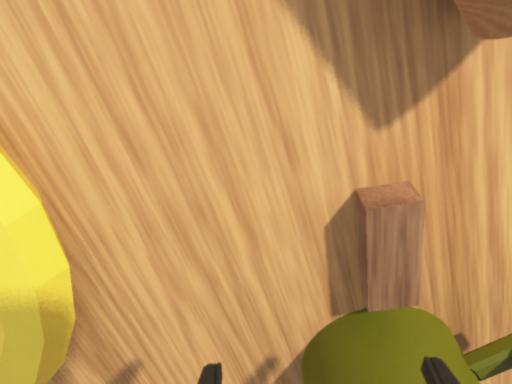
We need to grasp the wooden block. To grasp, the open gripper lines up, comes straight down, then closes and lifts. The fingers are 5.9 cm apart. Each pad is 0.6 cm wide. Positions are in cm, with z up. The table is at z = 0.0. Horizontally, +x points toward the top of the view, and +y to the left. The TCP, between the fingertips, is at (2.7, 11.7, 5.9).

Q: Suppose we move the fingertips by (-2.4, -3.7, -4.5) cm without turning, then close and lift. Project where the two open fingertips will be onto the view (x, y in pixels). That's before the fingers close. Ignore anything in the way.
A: (316, 310) and (455, 307)

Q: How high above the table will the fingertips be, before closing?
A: 1.4 cm

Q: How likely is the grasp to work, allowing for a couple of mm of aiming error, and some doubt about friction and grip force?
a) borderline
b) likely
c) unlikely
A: a

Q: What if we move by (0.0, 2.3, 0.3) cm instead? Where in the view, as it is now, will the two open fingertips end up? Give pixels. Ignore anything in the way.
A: (142, 380) and (348, 374)

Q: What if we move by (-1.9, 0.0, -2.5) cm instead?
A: (227, 343) and (386, 339)

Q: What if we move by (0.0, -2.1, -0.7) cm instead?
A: (291, 346) and (480, 341)

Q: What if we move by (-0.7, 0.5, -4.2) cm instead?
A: (216, 287) and (365, 283)

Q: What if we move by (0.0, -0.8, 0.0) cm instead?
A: (248, 367) and (447, 362)

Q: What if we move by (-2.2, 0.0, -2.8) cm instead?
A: (227, 343) and (382, 339)

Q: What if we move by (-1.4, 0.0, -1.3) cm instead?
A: (225, 363) and (398, 358)
